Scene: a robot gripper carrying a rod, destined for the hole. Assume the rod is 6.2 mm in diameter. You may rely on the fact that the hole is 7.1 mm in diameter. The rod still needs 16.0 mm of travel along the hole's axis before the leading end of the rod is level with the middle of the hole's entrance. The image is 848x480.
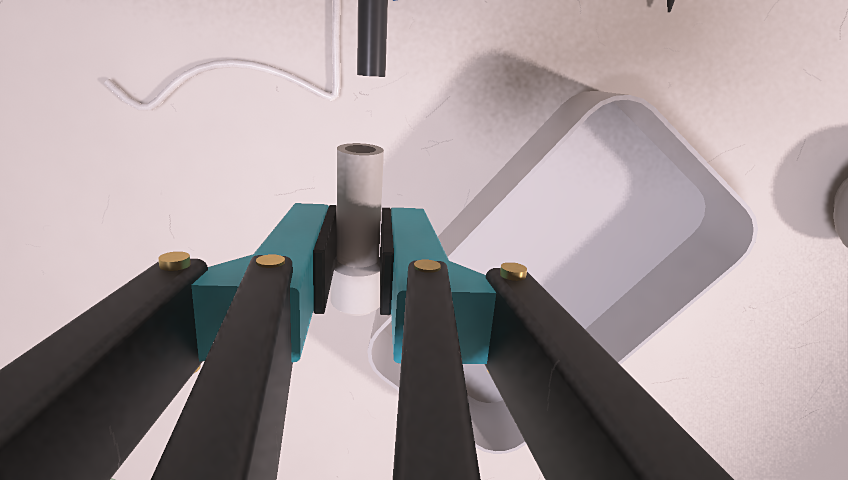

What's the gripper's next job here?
Swing the rod's rear end 4 degrees toward the viewer, pivoting on its tip. Move the rod 2.0 mm to the left and 1.6 mm toward the viewer. Then slide it straight in.
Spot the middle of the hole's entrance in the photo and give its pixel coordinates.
(360, 149)
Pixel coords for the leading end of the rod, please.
(371, 75)
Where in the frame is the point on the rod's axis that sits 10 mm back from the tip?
(372, 26)
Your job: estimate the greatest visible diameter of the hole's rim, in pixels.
31
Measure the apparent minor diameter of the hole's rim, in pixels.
8
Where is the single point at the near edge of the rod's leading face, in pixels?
(371, 76)
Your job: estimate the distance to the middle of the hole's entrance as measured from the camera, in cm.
11.4 cm
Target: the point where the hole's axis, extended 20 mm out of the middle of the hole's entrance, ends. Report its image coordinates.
(362, 56)
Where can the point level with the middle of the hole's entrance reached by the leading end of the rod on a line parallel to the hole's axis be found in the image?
(369, 147)
